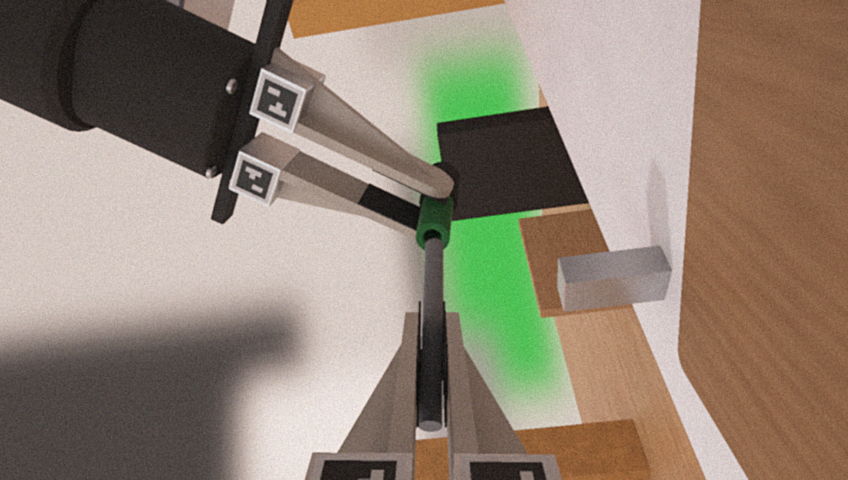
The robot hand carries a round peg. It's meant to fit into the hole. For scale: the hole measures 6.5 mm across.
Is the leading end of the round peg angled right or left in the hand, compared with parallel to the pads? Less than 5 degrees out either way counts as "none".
none
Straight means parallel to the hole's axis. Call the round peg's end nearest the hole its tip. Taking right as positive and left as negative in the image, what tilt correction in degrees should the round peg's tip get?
5°
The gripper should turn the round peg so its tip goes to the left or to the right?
So the tip goes to the right.
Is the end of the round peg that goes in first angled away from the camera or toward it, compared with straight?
toward
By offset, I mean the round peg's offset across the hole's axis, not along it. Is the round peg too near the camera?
Yes
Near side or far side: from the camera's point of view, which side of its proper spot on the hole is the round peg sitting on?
Near side
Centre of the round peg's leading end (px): [434, 244]
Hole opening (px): [432, 238]
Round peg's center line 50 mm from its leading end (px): [431, 384]
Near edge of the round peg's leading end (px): [435, 238]
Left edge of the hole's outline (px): [423, 236]
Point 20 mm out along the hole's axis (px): [427, 269]
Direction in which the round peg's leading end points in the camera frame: [0.03, -0.71, 0.70]
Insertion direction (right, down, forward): [0.09, -0.50, 0.86]
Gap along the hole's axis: 1.31 cm
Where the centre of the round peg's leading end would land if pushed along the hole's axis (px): [437, 225]
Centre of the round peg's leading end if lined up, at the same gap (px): [429, 258]
